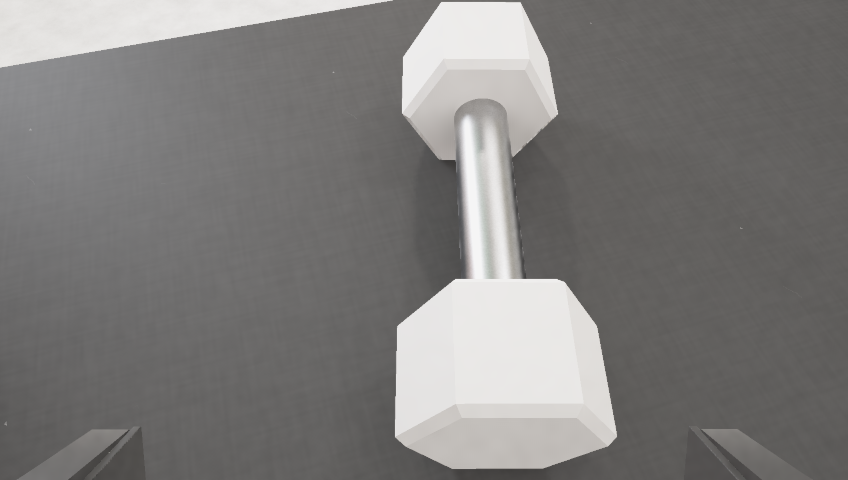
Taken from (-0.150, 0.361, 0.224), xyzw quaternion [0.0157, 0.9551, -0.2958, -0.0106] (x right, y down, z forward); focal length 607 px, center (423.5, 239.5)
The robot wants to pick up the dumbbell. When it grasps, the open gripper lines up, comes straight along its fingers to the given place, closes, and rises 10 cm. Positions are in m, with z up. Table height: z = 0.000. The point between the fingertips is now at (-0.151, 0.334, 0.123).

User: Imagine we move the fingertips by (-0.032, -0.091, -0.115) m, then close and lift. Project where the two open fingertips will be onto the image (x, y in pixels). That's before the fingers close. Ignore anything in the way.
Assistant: (378, 298) and (595, 298)

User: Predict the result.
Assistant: It swings in the fingers, since they grip too far from its center of mass.

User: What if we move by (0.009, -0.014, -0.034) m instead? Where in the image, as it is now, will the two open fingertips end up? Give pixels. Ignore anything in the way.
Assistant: (175, 432) and (572, 431)
